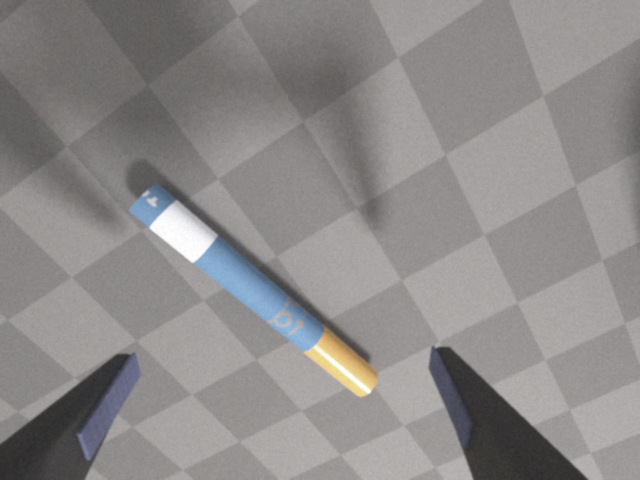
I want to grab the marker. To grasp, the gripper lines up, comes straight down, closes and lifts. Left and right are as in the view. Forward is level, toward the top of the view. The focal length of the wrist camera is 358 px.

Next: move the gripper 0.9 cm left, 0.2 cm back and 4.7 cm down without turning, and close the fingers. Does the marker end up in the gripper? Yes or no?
Yes
